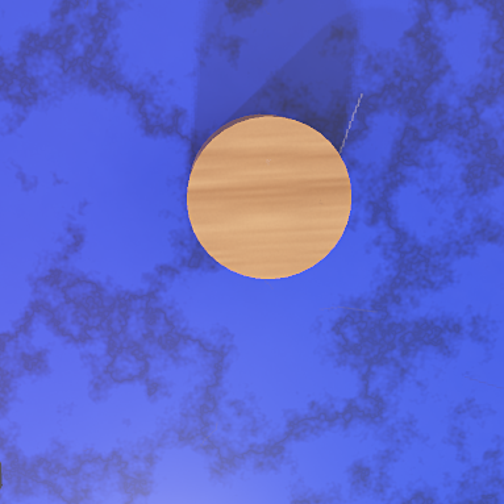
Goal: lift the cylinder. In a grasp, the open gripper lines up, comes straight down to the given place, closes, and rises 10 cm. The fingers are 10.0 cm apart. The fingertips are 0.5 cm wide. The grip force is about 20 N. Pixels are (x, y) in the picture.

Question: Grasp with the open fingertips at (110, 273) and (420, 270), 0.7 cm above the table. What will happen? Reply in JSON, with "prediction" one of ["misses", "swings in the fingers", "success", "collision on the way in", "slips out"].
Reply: {"prediction": "slips out"}
